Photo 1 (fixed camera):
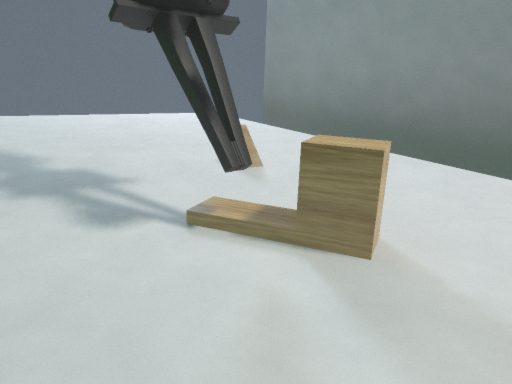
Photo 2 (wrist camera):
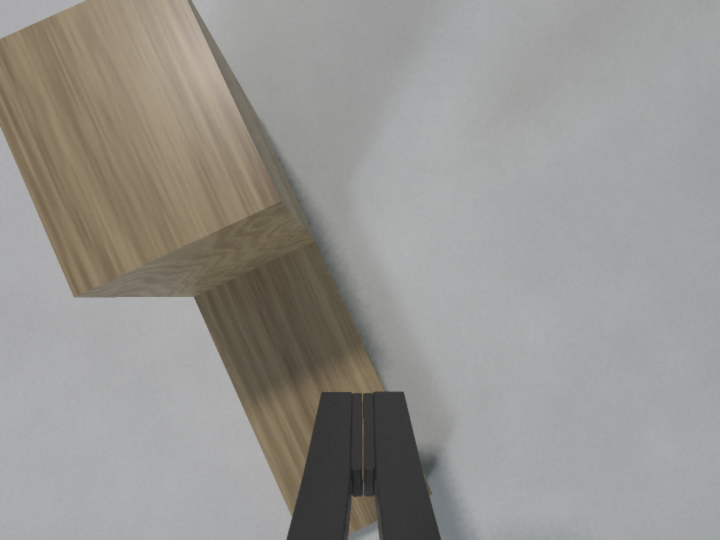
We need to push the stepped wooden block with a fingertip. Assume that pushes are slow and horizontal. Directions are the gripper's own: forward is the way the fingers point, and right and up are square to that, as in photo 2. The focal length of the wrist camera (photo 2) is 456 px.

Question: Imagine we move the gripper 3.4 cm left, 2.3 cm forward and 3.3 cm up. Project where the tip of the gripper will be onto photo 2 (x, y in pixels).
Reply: (212, 231)

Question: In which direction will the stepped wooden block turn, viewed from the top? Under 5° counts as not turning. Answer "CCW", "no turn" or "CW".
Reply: no turn
